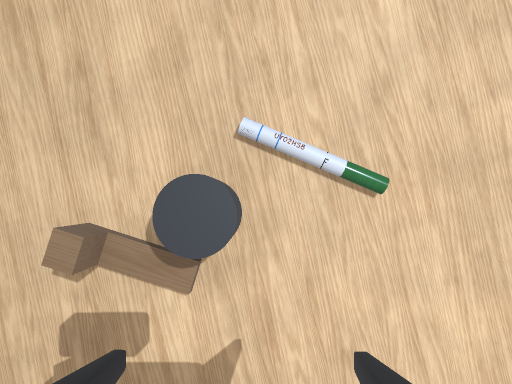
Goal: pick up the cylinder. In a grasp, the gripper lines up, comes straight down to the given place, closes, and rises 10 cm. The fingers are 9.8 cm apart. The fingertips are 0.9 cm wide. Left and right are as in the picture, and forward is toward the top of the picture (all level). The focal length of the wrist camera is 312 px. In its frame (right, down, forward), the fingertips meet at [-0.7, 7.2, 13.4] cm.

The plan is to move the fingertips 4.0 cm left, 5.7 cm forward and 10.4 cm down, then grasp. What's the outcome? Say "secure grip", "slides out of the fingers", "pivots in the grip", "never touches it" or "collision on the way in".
secure grip

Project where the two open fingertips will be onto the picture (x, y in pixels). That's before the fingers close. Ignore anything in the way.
[134, 214] and [261, 214]

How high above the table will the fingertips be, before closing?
5.1 cm

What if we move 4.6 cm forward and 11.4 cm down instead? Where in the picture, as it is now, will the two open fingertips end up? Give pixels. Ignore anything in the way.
[188, 227] and [311, 227]
